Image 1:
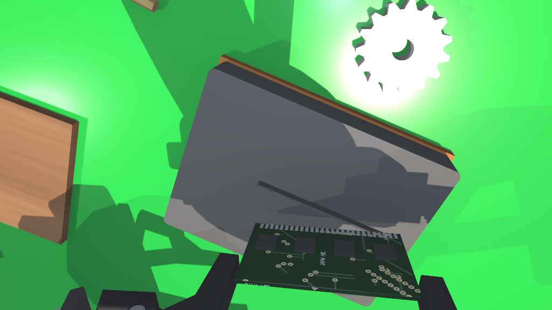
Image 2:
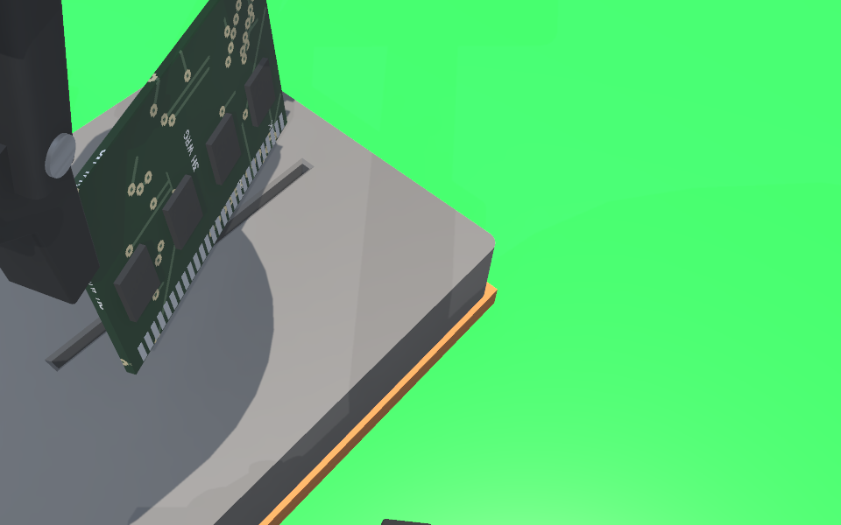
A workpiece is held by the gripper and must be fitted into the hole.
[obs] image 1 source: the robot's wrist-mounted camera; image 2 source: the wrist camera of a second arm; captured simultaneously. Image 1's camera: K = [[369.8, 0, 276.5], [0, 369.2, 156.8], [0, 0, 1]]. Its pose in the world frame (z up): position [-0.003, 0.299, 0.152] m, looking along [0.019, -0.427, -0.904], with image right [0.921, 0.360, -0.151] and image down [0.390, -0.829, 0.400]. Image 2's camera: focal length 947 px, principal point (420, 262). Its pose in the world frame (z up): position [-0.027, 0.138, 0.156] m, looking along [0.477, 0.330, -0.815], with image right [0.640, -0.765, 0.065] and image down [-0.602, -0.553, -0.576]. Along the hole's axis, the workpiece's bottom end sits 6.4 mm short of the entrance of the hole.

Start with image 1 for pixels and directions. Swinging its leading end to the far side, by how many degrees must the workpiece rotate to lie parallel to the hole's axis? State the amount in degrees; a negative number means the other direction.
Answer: -5
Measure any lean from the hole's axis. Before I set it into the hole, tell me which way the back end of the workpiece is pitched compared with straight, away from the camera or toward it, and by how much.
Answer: Toward the camera by 5°
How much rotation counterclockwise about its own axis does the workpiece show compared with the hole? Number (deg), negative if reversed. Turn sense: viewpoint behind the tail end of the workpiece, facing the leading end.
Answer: +21
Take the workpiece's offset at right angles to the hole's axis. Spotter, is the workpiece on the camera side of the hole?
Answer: No
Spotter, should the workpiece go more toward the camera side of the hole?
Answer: Yes
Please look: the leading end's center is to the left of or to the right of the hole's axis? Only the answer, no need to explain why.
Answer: right
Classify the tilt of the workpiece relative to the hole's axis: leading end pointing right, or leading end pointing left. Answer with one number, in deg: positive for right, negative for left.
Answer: -1
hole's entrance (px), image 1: (323, 210)
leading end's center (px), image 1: (326, 229)
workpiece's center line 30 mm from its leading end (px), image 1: (325, 276)
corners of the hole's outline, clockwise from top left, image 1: (261, 182), (387, 235), (385, 238), (259, 185)
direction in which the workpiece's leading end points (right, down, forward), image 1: [0.13, -0.32, 0.94]
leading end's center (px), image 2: (215, 235)
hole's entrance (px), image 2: (190, 255)
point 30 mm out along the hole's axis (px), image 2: (163, 136)
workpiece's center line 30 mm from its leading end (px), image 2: (176, 101)
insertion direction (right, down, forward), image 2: [-0.06, 0.58, 0.81]
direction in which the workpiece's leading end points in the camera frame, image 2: [0.01, 0.61, 0.79]
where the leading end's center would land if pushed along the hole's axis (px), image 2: (219, 257)
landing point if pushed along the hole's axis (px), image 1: (326, 220)
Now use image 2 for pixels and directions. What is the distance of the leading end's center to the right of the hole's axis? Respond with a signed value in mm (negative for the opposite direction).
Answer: +4.8
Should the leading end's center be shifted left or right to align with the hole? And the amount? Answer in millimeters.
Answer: left, 4.8 mm
